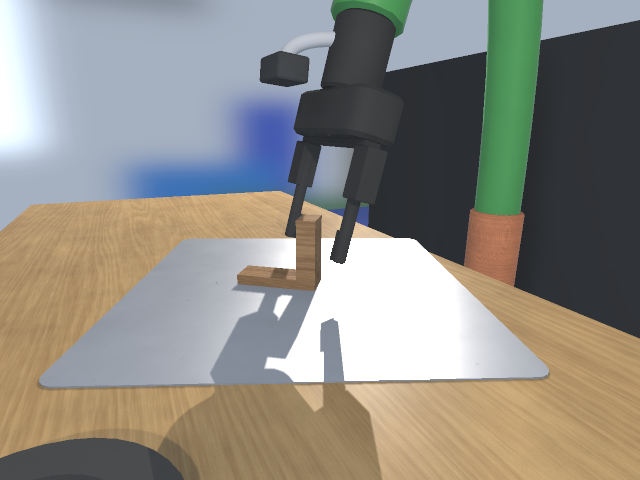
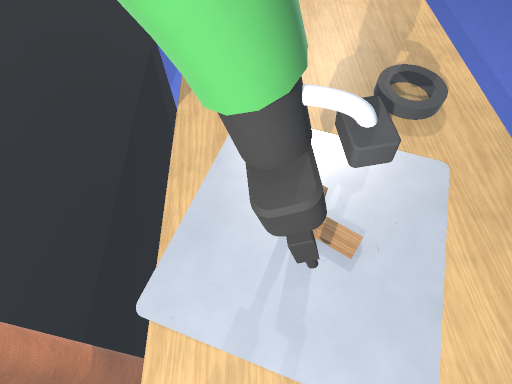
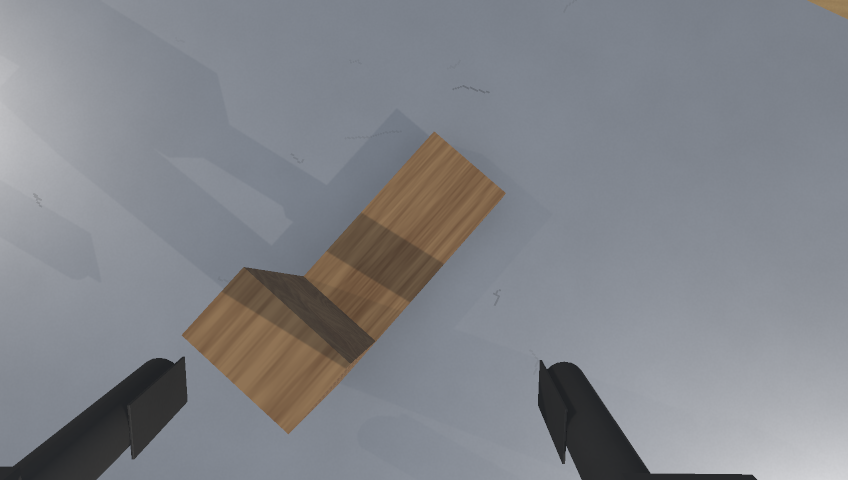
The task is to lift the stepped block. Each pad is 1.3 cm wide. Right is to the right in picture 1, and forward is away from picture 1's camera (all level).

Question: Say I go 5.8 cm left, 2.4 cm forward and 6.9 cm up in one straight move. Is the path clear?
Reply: No.
